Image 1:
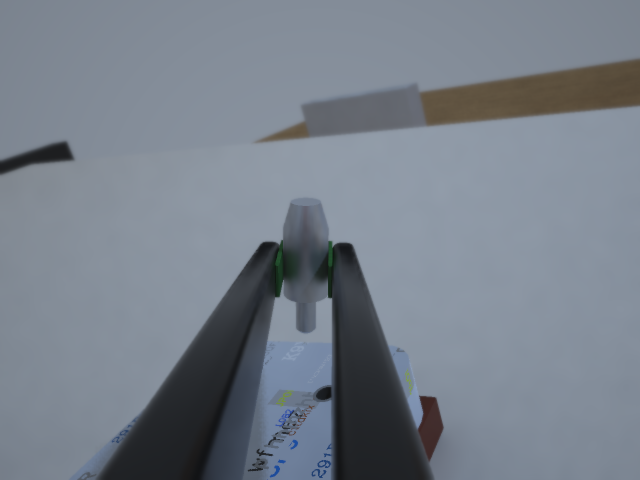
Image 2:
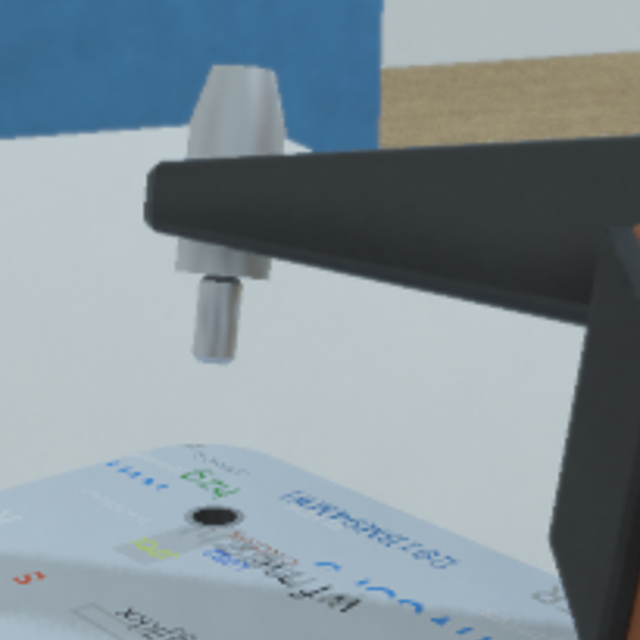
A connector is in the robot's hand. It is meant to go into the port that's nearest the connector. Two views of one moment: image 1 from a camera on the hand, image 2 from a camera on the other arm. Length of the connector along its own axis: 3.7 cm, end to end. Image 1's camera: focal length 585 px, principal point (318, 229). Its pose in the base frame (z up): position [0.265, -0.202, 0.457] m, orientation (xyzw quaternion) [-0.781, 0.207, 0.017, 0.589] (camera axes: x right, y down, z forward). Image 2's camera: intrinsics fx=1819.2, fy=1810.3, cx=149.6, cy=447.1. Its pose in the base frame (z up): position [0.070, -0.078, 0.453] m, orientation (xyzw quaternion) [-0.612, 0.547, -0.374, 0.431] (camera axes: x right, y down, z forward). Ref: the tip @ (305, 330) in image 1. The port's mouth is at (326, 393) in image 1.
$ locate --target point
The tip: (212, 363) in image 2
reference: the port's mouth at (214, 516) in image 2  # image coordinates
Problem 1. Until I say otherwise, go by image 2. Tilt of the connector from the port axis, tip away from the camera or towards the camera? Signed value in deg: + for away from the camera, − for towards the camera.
-15
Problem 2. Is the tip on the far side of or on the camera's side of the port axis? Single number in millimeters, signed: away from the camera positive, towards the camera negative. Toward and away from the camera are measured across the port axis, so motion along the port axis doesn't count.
0
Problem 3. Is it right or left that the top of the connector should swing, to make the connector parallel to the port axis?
left
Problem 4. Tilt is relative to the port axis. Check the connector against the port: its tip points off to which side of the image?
Left
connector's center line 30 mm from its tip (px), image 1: (305, 226)
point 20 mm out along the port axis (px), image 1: (306, 333)
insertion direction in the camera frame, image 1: [0.27, 0.91, 0.31]
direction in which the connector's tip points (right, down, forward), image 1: [-0.01, 0.95, 0.31]
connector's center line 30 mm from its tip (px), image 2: (238, 123)
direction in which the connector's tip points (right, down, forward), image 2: [-0.10, 0.99, 0.10]
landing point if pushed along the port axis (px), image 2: (213, 516)
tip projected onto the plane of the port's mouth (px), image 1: (326, 393)
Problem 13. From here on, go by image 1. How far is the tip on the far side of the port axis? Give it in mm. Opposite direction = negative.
0
